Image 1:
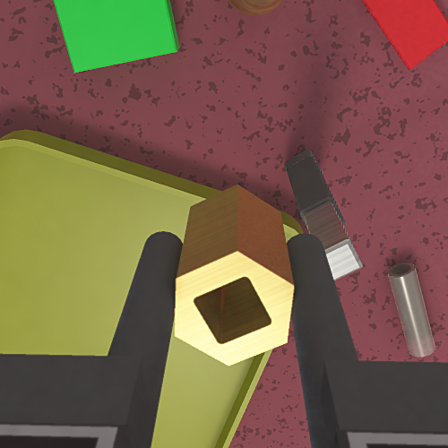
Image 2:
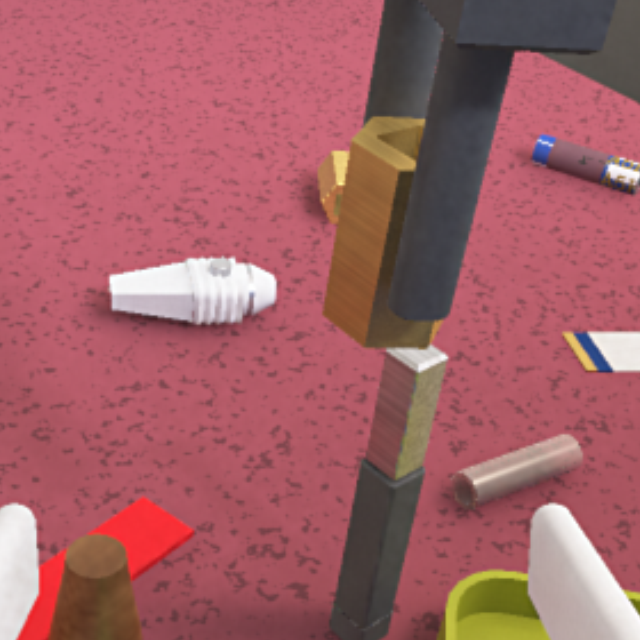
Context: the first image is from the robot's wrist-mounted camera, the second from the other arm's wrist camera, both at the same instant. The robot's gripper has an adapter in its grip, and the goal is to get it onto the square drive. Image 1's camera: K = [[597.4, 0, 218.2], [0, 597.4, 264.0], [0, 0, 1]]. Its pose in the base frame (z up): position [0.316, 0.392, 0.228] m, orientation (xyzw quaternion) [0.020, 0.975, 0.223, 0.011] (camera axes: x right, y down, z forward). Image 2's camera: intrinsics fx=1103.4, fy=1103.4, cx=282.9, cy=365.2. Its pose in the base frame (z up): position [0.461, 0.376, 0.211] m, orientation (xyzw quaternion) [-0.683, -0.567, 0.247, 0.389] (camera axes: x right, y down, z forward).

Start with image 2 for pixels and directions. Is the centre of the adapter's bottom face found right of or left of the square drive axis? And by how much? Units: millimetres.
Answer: 7.3 mm left
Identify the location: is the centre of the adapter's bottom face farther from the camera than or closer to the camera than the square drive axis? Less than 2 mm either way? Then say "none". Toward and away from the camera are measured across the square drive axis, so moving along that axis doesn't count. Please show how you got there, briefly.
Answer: Image 2: leading end at (383, 317), square drive at (417, 350)
Image 1: leading end at (233, 232), square drive at (340, 262)
Let g be the gap along the axis, d the offset away from image 2's camera, and s the offset to the right in image 2
s ≈ -7.3 mm
In image 2 it looks 4.2 mm out along the axis: 0.84 g + 0.55 d + 0.01 s = 4.2
In image 1 it looks -17.9 mm across the axis (right is positive): 0.69 d - 0.73 s = -17.9
Solving: g = 27.1 mm, d = -33.7 mm
Answer: Closer
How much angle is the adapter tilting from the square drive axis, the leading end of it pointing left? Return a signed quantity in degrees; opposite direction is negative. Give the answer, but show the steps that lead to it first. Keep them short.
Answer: Leading end at (383, 317)
30 mm back along its center line: (417, 154)
If it were straight, that would be at (414, 152)
The difference has a component of 3.1 px right
At about 6.6 px/mm, that's 3.1 / 6.6 = 0.5 mm
Its tail end leans asin(0.5 / 30) = 1° that way, so its leading end points left
Answer: 1
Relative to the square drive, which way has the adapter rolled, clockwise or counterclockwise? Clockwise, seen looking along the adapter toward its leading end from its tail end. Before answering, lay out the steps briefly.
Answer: Across its leading end, its midline runs from (345, 288) to (424, 348)
Matched to the square drive, that would run from (343, 289) to (426, 347)
So it's rolled about 3° clockwise
Answer: Clockwise
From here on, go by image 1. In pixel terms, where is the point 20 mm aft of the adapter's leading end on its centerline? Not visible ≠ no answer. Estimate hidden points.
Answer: (233, 277)
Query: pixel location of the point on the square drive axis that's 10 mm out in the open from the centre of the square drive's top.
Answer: (347, 279)
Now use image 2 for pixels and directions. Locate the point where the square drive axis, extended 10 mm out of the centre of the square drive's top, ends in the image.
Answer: (426, 309)
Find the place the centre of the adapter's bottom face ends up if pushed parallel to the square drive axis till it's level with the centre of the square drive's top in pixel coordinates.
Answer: (360, 442)
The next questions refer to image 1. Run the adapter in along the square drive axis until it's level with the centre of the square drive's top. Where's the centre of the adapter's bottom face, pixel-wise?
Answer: (232, 190)
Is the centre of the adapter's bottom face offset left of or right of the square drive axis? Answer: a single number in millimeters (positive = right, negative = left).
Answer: -22.1
